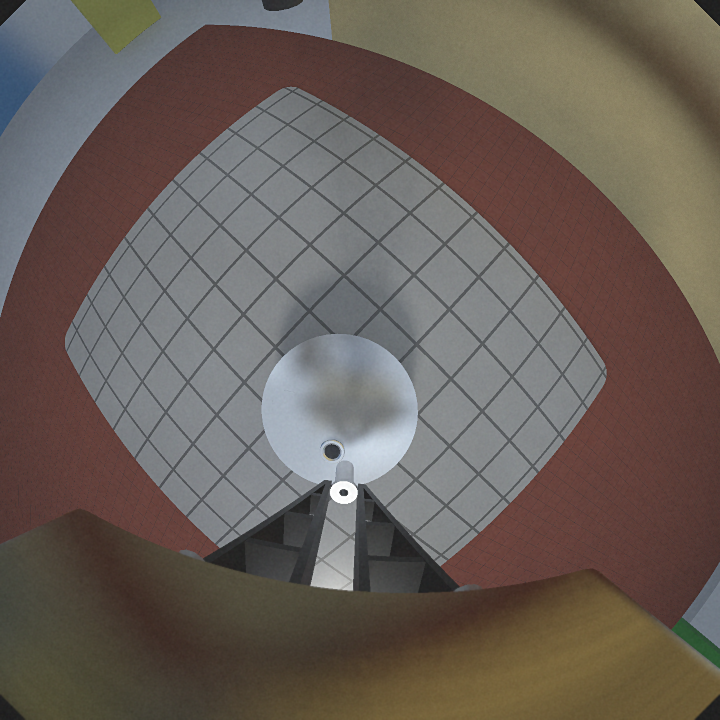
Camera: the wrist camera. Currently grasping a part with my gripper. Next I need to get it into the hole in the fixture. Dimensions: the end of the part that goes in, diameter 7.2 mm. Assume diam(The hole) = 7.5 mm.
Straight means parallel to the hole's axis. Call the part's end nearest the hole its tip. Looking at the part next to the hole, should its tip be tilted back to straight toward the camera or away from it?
Its tip should be tilted back away from the camera.
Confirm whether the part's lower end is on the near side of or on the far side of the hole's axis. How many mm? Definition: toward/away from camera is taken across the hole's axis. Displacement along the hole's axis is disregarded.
Near side, 1.7 mm
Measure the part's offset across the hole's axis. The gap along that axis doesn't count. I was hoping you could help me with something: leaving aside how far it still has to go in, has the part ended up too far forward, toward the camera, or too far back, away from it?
forward
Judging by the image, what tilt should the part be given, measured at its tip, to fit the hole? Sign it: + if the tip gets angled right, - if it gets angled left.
3°
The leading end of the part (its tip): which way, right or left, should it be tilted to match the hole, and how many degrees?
Right, 3°
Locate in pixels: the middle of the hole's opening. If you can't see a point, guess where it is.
(331, 452)
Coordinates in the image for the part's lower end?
(345, 468)
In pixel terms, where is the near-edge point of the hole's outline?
(333, 444)
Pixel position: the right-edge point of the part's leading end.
(353, 469)
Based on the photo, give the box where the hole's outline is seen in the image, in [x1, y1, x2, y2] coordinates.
[324, 444, 339, 459]
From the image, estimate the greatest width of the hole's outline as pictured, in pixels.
16 px
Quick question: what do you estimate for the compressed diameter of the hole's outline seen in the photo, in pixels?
15 px
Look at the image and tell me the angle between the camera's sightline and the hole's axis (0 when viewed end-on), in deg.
19 deg
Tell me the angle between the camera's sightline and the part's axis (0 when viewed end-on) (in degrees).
29 deg
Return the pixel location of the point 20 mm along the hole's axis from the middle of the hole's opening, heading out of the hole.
(327, 466)
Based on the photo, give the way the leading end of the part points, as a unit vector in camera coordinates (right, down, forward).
[-0.02, -0.14, 0.99]
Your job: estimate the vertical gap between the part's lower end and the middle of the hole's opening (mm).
21.0 mm
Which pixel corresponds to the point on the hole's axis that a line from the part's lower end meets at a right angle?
(327, 467)
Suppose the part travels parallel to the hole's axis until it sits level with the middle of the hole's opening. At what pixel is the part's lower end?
(347, 452)
